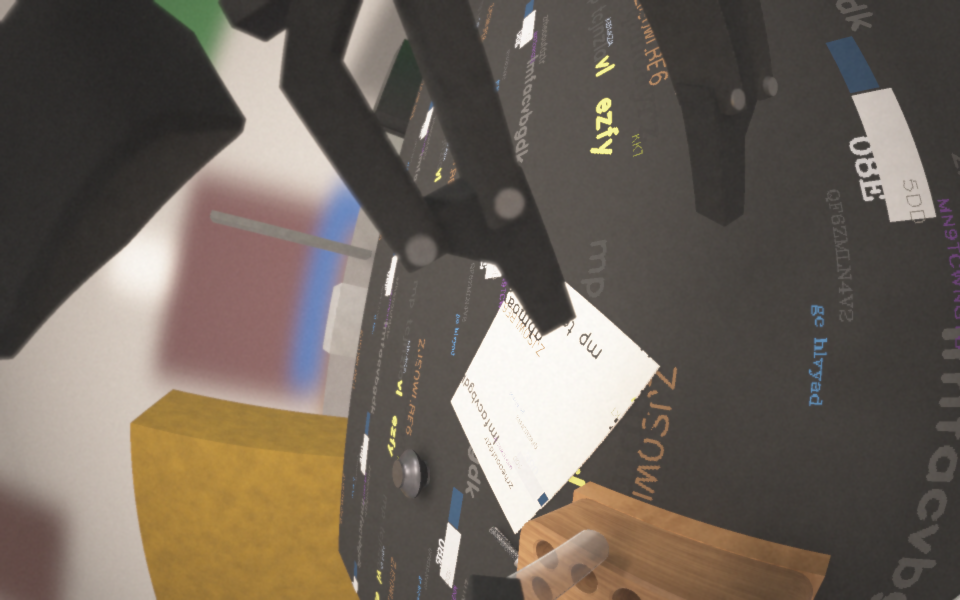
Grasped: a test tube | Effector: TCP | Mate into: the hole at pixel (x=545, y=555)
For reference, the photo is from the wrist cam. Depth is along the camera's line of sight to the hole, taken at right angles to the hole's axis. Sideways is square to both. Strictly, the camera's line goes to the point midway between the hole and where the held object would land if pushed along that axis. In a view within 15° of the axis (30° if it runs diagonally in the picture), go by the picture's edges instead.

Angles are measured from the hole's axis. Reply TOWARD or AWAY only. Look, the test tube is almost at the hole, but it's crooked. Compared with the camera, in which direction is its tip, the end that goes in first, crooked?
AWAY
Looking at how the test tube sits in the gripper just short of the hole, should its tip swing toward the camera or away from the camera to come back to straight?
Its tip should swing 10° toward the camera.
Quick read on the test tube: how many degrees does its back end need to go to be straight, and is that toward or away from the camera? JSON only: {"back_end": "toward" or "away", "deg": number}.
{"back_end": "away", "deg": 10}
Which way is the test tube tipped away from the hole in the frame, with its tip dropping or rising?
rising
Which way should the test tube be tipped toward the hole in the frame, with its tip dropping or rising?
dropping
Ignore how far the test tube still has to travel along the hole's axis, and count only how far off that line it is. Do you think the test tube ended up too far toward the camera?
Yes
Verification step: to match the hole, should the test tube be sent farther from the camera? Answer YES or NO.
YES
